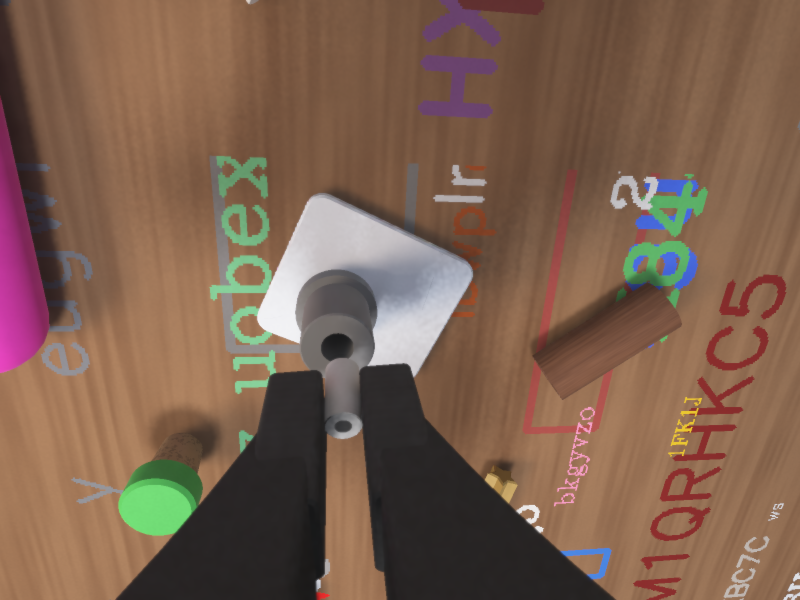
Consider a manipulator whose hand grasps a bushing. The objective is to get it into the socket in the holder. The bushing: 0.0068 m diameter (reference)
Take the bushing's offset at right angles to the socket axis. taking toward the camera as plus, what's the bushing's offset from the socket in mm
-0.8 mm
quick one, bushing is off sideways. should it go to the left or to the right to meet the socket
to the left
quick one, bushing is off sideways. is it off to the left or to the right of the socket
to the right
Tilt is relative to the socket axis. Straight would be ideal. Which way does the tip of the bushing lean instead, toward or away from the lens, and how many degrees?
Toward the lens, 11°
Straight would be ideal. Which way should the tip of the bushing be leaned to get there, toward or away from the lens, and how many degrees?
Away from the lens, 11°
